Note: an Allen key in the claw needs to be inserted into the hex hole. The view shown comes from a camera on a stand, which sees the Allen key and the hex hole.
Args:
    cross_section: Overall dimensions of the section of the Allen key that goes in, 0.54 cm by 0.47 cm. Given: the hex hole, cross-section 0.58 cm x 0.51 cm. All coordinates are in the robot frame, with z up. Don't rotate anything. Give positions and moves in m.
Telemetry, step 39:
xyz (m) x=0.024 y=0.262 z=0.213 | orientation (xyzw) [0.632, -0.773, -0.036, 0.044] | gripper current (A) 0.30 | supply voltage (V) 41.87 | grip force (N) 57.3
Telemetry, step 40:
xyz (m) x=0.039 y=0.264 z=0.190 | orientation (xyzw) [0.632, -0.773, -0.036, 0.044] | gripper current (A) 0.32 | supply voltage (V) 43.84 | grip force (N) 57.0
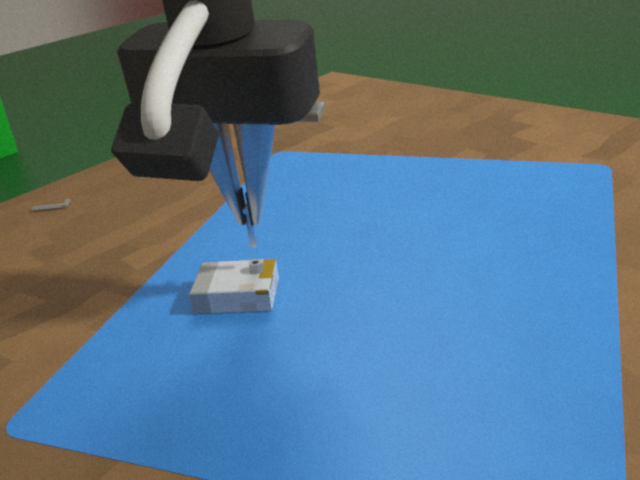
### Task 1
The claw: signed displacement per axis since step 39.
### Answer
x=0.015 y=0.002 z=-0.023
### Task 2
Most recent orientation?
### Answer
[0.632, -0.773, -0.036, 0.044]
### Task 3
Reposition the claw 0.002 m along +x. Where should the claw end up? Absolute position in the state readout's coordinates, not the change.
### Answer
x=0.041 y=0.264 z=0.190
